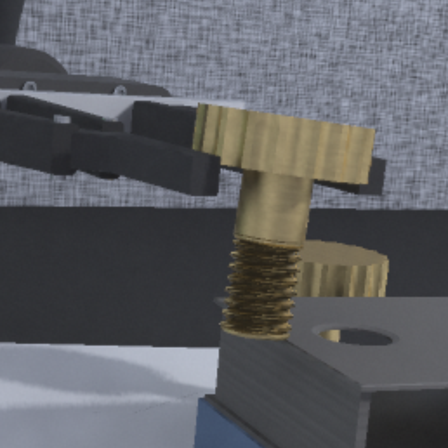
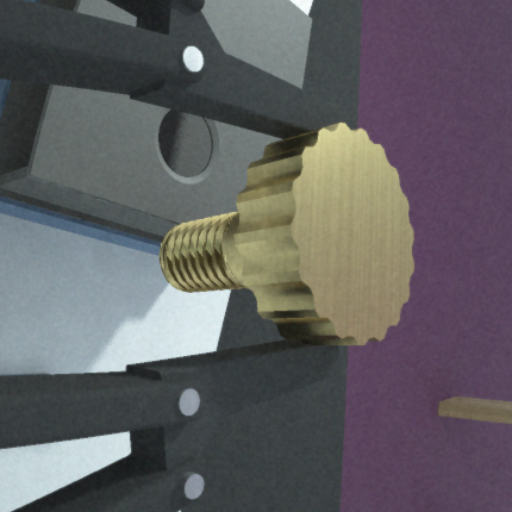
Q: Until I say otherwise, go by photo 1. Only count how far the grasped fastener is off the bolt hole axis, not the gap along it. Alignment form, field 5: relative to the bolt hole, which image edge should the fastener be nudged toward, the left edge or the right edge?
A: Right edge
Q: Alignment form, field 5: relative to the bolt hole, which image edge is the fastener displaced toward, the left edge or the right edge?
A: Left edge
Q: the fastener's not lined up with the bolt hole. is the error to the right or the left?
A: to the left
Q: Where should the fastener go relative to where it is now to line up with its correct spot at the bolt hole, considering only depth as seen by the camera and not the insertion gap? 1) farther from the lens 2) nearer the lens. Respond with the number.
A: 1
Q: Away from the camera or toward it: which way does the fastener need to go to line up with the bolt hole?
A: away
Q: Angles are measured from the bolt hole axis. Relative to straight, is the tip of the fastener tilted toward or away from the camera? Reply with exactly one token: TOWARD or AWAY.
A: TOWARD
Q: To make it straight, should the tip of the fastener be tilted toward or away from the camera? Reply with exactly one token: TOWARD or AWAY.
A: AWAY
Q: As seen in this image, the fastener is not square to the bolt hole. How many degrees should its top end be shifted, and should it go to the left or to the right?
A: 3 degrees, to the left
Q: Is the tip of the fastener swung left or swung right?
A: It's swung left.
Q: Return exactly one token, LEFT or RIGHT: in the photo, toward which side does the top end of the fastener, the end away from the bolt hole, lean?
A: RIGHT
